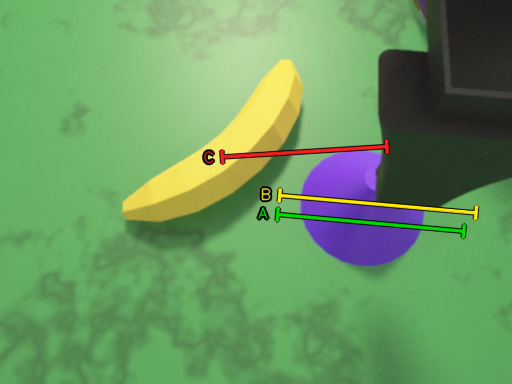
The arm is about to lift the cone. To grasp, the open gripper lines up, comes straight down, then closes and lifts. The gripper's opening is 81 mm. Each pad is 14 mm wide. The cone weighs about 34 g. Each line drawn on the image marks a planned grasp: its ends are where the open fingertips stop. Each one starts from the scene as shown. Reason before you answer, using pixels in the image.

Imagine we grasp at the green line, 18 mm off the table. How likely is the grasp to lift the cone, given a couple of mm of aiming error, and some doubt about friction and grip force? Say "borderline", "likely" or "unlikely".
Open fingertips: (277, 214) and (463, 231)
Way in: clear.
The fingers overlap it by 12 mm from their tips.
They meet a corner or a slope.
That's too steep for friction to hold.
Answer: unlikely

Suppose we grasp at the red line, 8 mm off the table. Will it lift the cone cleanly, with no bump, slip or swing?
Open fingertips: (222, 157) and (386, 146)
Way in: a finger hits the banana at (219, 139).
Answer: No.
